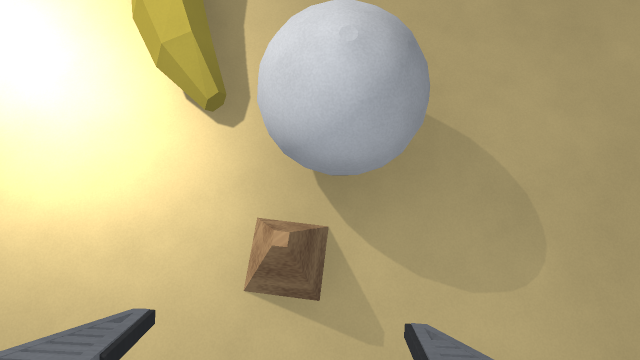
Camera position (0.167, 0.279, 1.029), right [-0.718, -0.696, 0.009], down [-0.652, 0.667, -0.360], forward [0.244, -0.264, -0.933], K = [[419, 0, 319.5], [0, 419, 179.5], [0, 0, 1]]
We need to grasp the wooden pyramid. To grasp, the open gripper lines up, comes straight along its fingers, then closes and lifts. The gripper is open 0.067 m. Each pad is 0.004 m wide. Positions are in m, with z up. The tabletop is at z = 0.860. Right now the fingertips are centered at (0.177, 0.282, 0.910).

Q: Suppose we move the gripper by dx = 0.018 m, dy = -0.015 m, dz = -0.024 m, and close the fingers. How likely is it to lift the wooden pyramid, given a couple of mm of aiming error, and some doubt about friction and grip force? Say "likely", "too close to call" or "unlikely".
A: too close to call

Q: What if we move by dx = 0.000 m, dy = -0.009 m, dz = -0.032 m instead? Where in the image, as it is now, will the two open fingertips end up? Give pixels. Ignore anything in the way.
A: (210, 301) and (403, 311)

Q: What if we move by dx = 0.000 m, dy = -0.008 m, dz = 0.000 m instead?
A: (178, 295) and (422, 308)

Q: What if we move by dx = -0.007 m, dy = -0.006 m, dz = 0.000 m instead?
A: (191, 319) and (440, 332)
